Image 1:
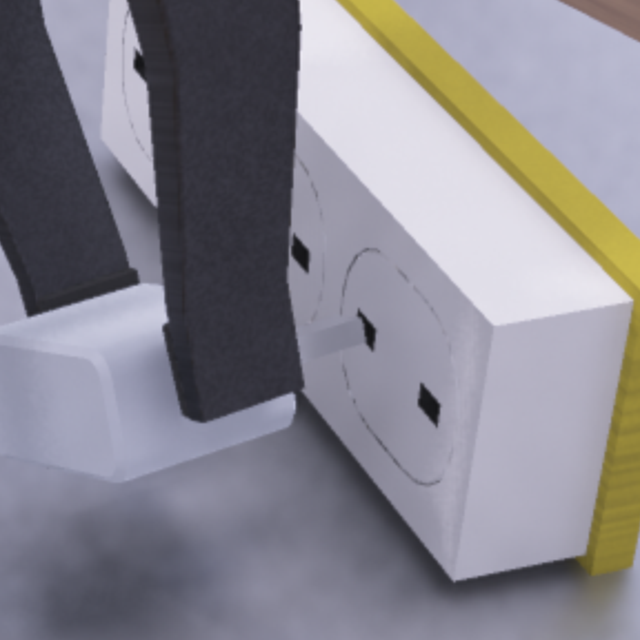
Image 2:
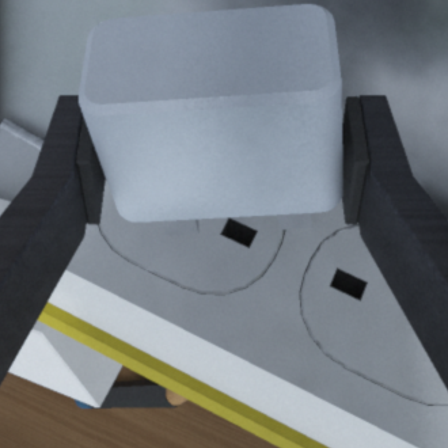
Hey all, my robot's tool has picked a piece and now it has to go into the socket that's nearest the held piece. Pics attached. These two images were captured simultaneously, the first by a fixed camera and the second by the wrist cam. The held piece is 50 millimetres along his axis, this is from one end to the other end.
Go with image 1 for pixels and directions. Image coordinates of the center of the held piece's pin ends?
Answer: (311, 322)

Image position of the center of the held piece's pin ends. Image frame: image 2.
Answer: (238, 223)

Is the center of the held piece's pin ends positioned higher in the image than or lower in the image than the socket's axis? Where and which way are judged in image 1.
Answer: higher

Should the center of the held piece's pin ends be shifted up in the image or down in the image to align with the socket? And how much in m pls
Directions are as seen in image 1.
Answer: 0.0092 m down

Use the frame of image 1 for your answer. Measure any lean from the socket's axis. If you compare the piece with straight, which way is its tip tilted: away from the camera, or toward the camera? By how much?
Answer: Away from the camera, 10 degrees

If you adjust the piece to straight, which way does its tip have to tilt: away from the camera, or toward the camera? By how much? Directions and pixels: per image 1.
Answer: Toward the camera, 10 degrees

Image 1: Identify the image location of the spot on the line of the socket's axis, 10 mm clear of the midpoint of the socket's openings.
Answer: (338, 377)

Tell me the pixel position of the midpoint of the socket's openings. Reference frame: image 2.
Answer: (191, 210)

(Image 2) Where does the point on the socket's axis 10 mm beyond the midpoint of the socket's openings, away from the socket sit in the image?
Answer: (194, 186)

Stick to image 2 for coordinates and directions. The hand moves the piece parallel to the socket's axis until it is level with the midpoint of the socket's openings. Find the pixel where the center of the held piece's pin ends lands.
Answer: (234, 245)

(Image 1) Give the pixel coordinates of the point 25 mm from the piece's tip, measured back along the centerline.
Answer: (179, 364)

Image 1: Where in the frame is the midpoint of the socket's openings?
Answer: (396, 366)

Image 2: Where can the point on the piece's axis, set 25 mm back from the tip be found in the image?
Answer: (225, 148)

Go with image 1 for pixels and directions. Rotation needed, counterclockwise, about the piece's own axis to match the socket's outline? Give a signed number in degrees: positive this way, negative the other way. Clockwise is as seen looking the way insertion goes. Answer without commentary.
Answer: -25

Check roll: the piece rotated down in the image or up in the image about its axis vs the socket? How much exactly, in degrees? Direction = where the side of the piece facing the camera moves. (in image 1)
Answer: 25° up

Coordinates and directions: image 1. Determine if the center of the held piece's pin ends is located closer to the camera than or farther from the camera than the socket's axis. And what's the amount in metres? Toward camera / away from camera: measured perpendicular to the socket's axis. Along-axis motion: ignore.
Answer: 0.0074 m farther

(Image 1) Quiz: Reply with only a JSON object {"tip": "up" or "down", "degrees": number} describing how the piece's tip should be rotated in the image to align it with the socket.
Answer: {"tip": "down", "degrees": 6}

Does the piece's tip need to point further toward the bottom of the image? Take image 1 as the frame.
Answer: Yes

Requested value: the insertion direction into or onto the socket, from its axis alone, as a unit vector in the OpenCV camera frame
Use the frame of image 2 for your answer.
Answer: [-0.08, 0.64, 0.76]

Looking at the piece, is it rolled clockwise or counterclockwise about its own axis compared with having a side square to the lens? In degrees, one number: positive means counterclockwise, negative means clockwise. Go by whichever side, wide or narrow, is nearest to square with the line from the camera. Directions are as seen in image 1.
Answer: -14

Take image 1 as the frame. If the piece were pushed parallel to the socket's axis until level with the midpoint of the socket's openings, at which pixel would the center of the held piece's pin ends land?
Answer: (366, 312)

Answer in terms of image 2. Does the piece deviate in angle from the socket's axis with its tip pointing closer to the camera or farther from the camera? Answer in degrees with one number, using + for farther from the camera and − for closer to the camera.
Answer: -3

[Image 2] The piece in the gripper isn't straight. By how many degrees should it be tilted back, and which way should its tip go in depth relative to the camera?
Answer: 3°, tip away from the camera

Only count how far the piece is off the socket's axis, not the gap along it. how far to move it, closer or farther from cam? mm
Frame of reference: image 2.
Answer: farther, 6.4 mm

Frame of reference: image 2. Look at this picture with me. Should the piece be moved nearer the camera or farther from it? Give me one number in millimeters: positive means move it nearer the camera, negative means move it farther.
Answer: -6.4 mm
